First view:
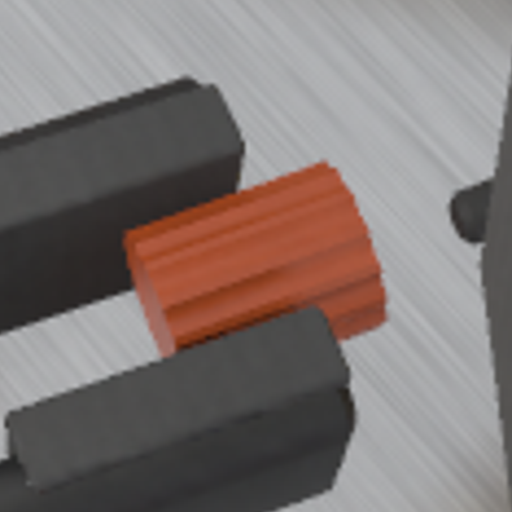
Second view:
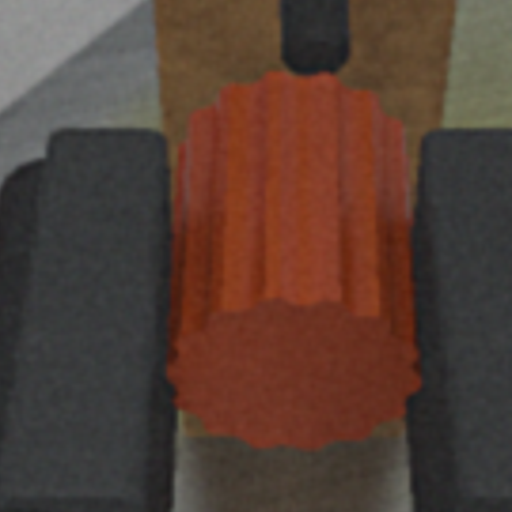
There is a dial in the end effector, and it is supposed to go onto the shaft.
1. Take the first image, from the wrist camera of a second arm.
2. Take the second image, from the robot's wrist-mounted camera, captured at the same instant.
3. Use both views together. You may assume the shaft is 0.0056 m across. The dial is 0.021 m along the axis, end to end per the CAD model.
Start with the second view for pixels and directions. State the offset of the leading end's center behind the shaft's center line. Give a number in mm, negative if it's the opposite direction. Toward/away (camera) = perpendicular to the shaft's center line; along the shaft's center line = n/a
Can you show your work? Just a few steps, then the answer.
The second view: leading end at [293, 155], shaft at [315, 59]
The first view: leading end at [353, 243], shaft at [457, 221]
Let g be the gap along the axis, d the offset away from the second view's camera, and s the offset to the right in the second view
s ≈ -1.9 mm
In the second view it looks 7.1 mm out along the axis: 0.67 g + 0.75 d + 0.01 s = 7.1
In the first view it looks 10.4 mm out along the axis: 0.96 g + 0.25 d - 0.11 s = 10.4
Solving: g = 10.6 mm, d = 0.0 mm
So: 0.0
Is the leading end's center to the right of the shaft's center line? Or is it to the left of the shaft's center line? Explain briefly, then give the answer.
Leading end at [293, 155], shaft at [315, 59]
Gap along the axis ≈ 10.6 mm
Pushed straight on, it lands at [292, 61]
Its miss has a component of 23.6 px to the left
Scale that way ≈ 12.63 px/mm
Offset = 23.6 / 12.63 = 1.9 mm
So: Left
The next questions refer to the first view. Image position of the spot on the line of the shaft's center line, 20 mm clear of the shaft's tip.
[272, 292]
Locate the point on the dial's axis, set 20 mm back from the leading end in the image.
[163, 313]
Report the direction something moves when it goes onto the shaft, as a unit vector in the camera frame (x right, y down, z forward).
[0.93, -0.34, 0.15]
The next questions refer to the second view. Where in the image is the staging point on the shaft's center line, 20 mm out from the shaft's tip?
[321, 247]
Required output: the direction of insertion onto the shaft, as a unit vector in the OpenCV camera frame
[0.00, -0.78, 0.63]
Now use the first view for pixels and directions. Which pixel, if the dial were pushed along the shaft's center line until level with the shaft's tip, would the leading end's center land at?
[449, 207]
